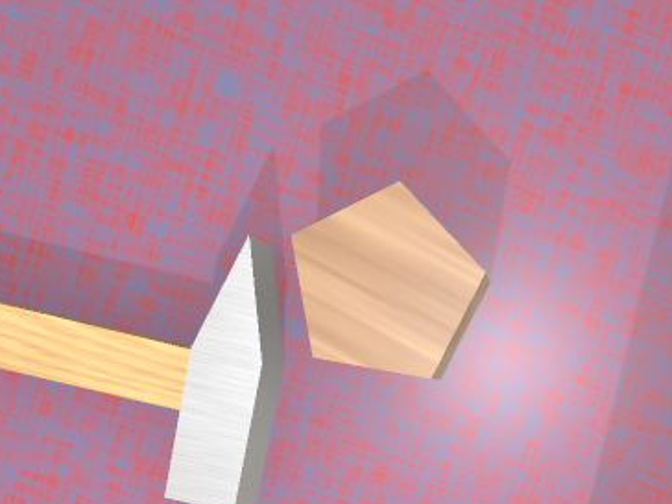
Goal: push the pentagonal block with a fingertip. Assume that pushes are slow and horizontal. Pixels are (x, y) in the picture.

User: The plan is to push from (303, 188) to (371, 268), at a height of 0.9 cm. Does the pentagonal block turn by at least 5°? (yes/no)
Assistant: no
